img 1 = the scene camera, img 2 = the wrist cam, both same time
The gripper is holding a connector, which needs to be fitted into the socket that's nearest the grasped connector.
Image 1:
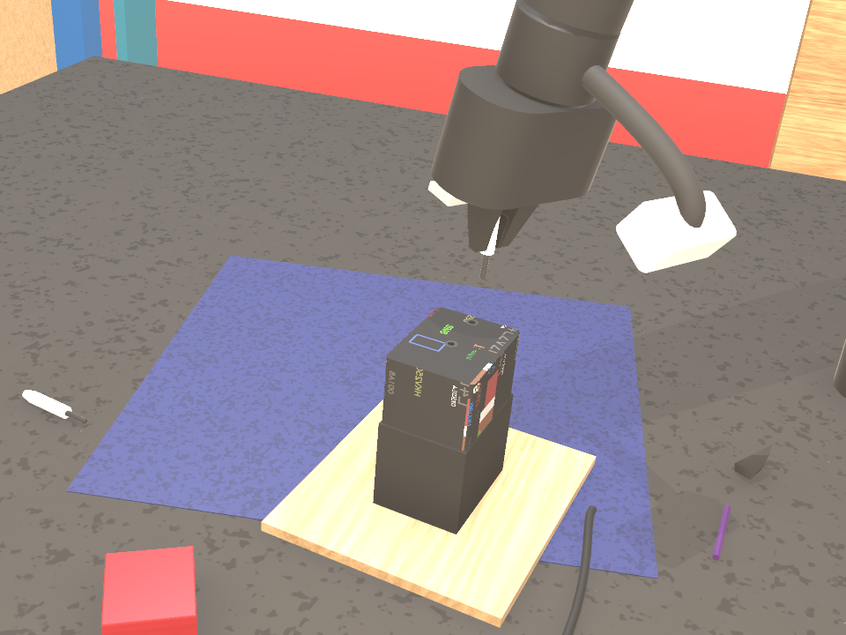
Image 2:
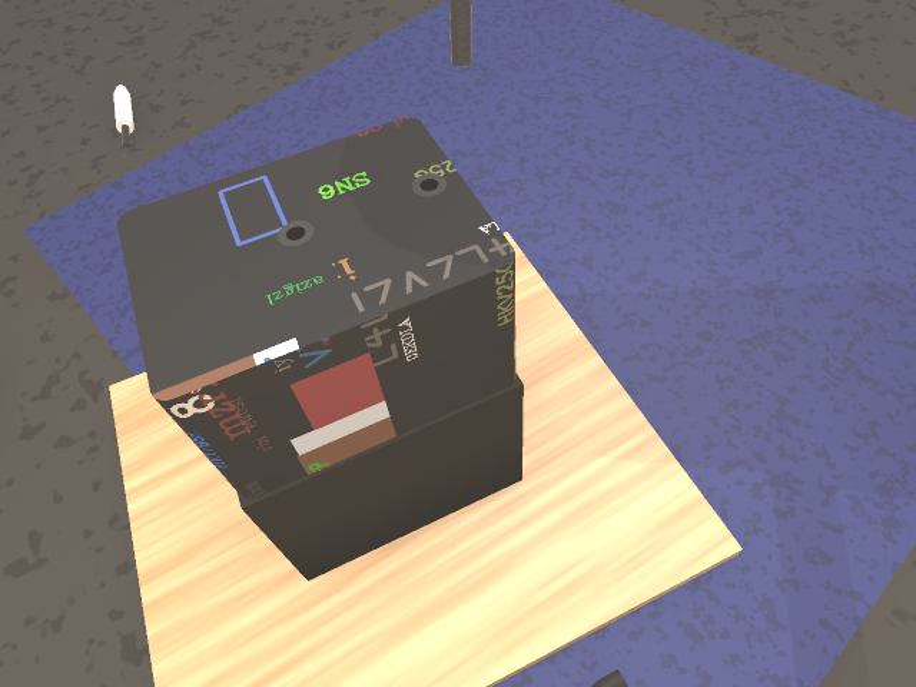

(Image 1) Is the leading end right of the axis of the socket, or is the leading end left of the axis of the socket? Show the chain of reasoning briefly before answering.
Leading end at [482, 278], socket at [472, 322]
Gap along the axis ≈ 26.0 mm
Pushed straight in, it lands at [478, 315]
Its miss has a component of 5.3 px right
Scale that way ≈ 1.6 px/mm
Offset = 5.3 / 1.6 = 3.3 mm
Answer: right
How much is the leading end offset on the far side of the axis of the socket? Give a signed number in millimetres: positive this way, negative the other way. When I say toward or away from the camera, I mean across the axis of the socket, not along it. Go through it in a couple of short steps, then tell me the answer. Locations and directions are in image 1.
Image 1: leading end at [482, 278], socket at [472, 322]
Image 2: leading end at [461, 63], socket at [429, 185]
Let g be the gap along the axis, d the offset away from image 1's camera, and s the offset to the right in image 1
s ≈ 3.3 mm
In image 1 it looks 27.4 mm out along the axis: 0.88 g + 0.48 d = 27.4
In image 2 it looks 9.6 mm across the axis (right is positive): 0.79 d + 0.62 s = 9.6
Solving: g = 25.9 mm, d = 9.6 mm
Answer: 9.6
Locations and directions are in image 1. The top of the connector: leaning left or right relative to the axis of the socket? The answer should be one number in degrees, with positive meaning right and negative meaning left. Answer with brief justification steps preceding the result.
Leading end at [482, 278]
20 mm back along its center line: [487, 249]
If it were straight, that would be at [486, 249]
The difference has a component of 1.2 px right
At about 1.64 px/mm, that's 1.2 / 1.64 = 0.7 mm
Its top leans asin(0.7 / 20) = 2° that way, so its leading end points left
Answer: 2
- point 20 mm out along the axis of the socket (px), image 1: [475, 293]
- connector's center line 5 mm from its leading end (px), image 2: [460, 38]
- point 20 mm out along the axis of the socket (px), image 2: [418, 106]
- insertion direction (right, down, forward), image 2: [0.07, 0.58, 0.81]
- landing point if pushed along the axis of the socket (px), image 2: [469, 169]
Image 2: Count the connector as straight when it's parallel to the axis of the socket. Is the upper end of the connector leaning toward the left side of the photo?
No
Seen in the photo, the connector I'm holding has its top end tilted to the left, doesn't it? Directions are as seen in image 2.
No
